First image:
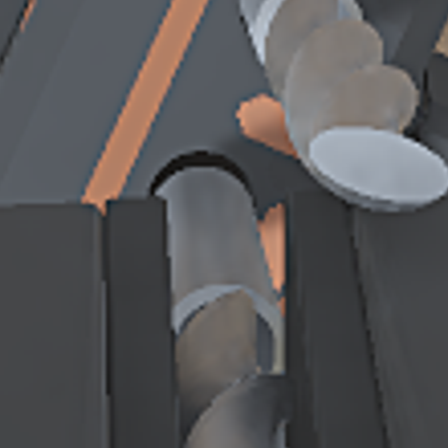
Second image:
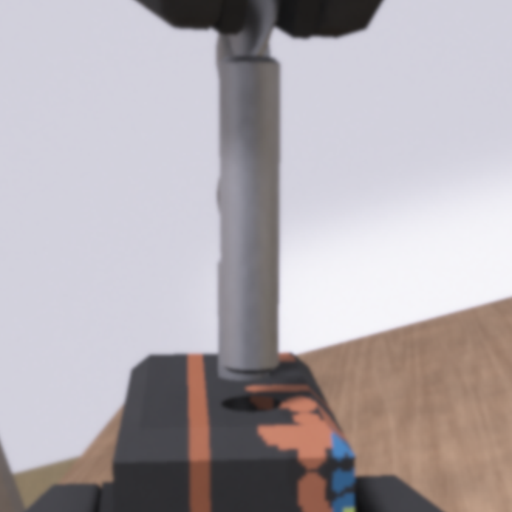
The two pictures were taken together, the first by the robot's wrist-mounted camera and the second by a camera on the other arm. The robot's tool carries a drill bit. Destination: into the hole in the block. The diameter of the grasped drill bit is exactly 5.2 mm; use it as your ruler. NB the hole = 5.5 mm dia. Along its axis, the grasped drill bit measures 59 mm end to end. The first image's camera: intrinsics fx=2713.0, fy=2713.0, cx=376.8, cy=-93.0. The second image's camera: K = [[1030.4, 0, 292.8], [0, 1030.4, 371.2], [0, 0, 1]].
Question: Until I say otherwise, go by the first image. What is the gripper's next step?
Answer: It's lined up and straight, so slide it straight in.
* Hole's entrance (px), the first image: (200, 204)
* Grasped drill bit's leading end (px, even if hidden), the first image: (201, 215)
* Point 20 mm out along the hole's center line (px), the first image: (216, 295)
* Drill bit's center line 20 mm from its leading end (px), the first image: (217, 311)
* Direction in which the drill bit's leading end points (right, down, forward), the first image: [-0.10, -0.09, 0.99]
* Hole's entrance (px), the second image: (251, 403)
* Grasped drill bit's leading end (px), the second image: (250, 368)
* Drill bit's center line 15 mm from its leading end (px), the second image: (249, 199)
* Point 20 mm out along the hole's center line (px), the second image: (251, 178)
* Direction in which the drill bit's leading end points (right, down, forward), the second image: [-0.01, 0.97, 0.23]
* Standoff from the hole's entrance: 3.2 mm
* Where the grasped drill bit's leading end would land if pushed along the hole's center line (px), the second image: (250, 403)
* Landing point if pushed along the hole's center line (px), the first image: (199, 202)
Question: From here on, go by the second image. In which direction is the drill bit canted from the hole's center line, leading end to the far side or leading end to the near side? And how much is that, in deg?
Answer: 0 degrees
